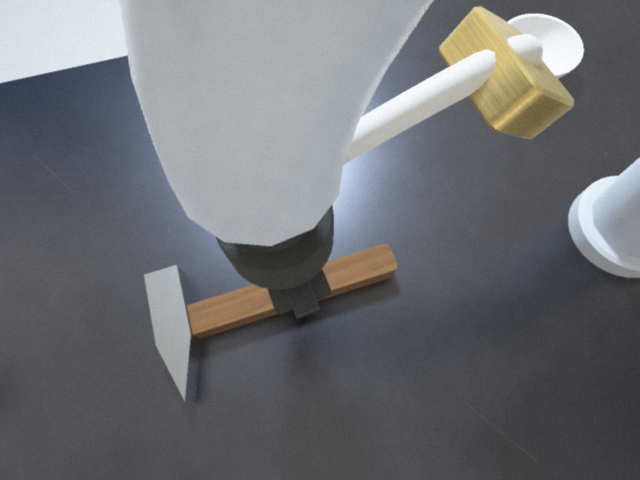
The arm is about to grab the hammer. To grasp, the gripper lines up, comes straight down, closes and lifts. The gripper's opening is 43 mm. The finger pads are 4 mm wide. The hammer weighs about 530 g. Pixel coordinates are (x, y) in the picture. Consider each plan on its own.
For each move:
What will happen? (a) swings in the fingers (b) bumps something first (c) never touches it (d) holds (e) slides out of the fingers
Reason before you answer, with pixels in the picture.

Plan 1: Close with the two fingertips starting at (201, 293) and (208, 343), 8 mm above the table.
Way in: clear.
The fingers overlap it by 13 mm from their tips.
Width at the pads: 24 mm
Once gripped, the pads press on it about 5° from head-on.
Weight: about 530 g
Center of mass: (187, 319), 13 mm horizontally from the middle of where it's gripped
The pads can hold that.
Answer: d

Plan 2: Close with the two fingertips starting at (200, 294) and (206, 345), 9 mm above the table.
Way in: clear.
The fingers overlap it by 11 mm from their tips.
Width at the pads: 24 mm
Once gripped, the pads press on it about 5° from head-on.
Weight: about 530 g
Center of mass: (187, 319), 12 mm horizontally from the middle of where it's gripped
The pads can hold that.
Answer: d
